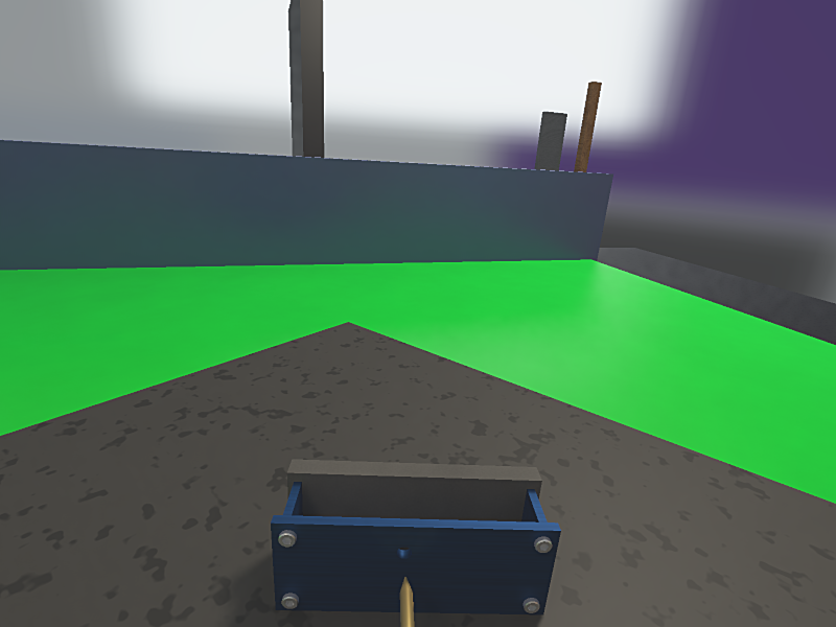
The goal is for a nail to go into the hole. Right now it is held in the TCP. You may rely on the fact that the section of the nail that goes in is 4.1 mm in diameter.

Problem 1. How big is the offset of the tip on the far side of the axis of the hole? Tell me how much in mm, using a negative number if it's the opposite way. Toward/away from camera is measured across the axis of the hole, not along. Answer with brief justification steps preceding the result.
Tip at [405, 577], hole at [404, 552]
Gap along the axis ≈ 4.9 mm
Pushed straight in, it lands at [405, 564]
Its miss has a component of 11.9 px further from the camera
Scale that way ≈ 2.25 px/mm
Offset = 11.9 / 2.25 = 5.3 mm
So: 5.3
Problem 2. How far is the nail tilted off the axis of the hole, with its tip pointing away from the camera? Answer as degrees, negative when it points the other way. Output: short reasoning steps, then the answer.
Tip at [405, 577]
10 mm back along its center line: [406, 604]
If it were straight, that would be at [405, 605]
The difference has a component of 1.2 px nearer to the camera
At about 2.35 px/mm, that's 1.2 / 2.35 = 0.5 mm
Its tail end leans asin(0.5 / 10) = 3° that way, so its tip points further from the camera
So: 3
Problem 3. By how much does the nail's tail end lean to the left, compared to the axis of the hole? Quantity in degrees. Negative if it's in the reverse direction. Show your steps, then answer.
Tip at [405, 577]
10 mm back along its center line: [406, 604]
If it were straight, that would be at [405, 605]
The difference has a component of 1.0 px to the right
At about 3.22 px/mm, that's 1.0 / 3.22 = 0.3 mm
Its tail end leans asin(0.3 / 10) = 2° that way, so its tip points to the left
So: -2
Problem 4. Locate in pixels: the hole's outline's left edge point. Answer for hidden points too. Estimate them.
[396, 552]
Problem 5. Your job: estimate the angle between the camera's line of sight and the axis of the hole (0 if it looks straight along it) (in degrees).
47 degrees
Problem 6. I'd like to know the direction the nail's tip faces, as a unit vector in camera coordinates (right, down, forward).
[-0.06, -0.28, 0.96]
